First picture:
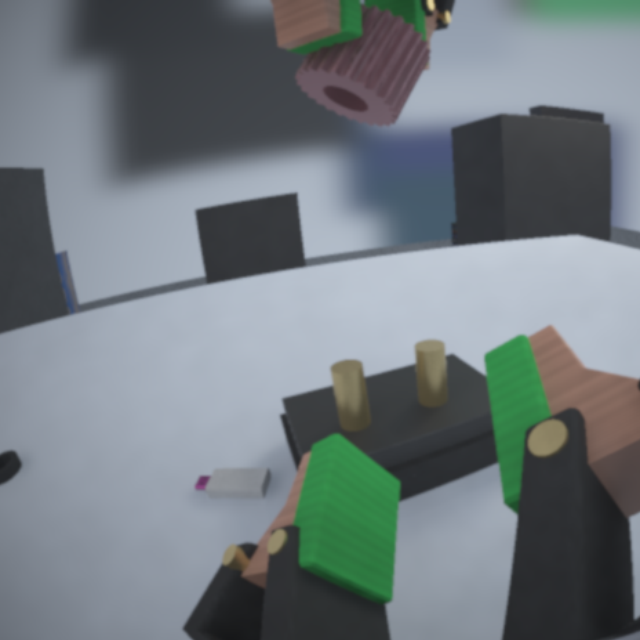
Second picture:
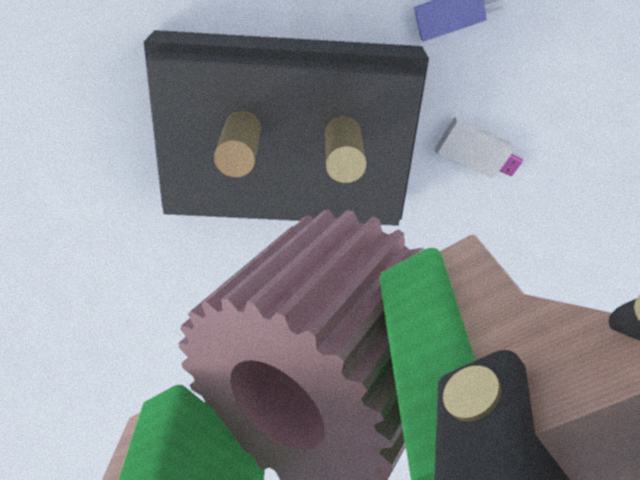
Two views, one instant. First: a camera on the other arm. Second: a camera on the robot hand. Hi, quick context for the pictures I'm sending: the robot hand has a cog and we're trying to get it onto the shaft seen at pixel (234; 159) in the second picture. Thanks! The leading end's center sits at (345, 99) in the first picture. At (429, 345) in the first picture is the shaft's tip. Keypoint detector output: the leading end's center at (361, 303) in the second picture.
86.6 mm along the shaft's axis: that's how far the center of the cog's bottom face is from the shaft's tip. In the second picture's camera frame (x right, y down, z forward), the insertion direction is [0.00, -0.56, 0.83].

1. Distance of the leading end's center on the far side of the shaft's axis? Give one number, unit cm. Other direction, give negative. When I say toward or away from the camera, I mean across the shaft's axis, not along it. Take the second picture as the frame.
-2.19
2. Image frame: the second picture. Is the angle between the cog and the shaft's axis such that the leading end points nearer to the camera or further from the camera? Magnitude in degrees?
nearer, 4.8 degrees
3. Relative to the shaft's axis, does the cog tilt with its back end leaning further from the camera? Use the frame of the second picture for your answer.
yes
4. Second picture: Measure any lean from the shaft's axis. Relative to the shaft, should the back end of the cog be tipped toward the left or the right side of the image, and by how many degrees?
Toward the right side, 31.1 degrees
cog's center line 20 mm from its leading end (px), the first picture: (377, 44)
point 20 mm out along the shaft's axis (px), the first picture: (426, 295)
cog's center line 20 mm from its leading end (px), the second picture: (287, 391)
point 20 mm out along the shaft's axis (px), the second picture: (225, 192)
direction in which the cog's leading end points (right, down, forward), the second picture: [0.52, -0.48, 0.70]
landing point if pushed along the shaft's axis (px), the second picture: (340, 100)
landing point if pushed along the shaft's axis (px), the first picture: (373, 386)
